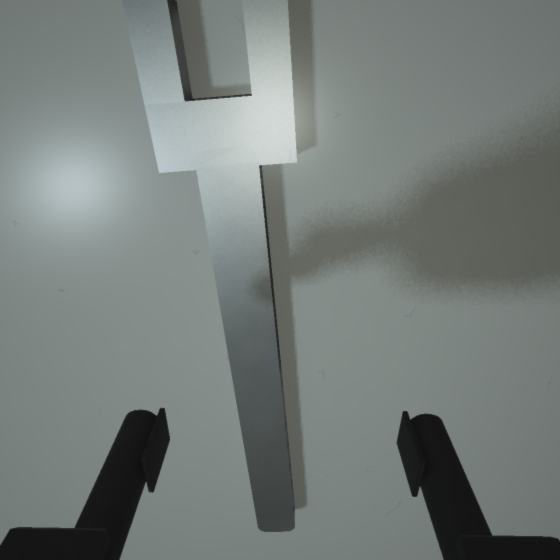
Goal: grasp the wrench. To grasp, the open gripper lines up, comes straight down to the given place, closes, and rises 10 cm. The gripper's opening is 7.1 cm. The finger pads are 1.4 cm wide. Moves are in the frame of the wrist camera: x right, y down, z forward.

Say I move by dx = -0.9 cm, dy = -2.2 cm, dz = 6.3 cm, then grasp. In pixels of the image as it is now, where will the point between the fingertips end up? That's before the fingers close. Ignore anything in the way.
(263, 329)

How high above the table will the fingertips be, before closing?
0.7 cm

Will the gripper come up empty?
No

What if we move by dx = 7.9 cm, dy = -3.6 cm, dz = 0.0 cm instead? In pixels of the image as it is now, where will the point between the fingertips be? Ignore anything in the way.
(540, 307)
